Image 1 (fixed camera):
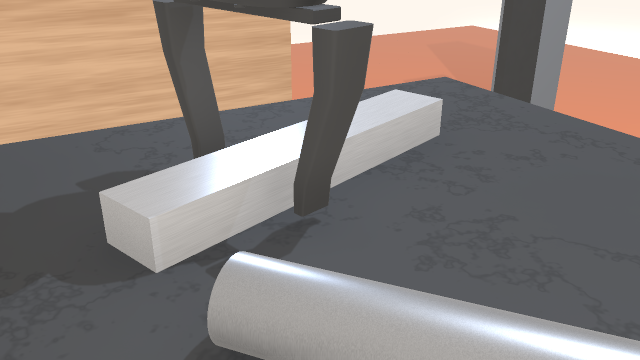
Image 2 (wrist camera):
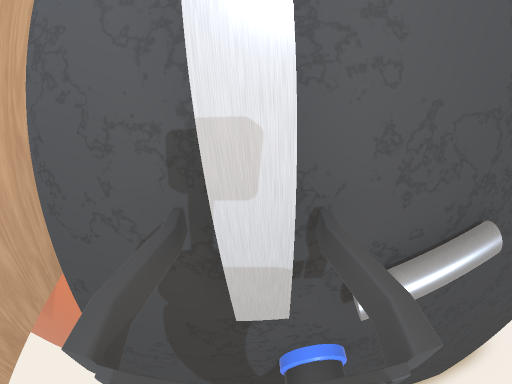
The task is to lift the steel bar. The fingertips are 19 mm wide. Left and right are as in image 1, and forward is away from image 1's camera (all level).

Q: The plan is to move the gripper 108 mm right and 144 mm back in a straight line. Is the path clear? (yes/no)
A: no
